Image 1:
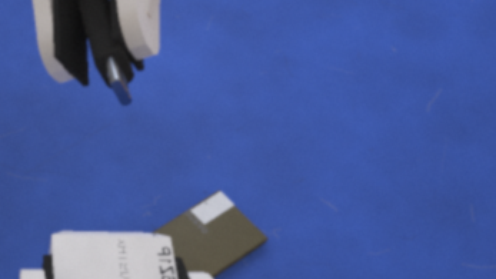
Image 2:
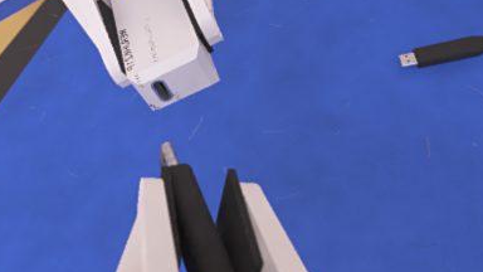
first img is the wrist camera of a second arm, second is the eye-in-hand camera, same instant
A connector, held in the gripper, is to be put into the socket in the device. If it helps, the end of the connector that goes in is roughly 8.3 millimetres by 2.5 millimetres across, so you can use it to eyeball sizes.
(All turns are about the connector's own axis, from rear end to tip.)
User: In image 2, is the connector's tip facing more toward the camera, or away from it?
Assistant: away
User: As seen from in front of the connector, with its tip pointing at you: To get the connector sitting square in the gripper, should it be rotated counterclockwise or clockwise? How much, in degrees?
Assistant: counterclockwise, 1 degree
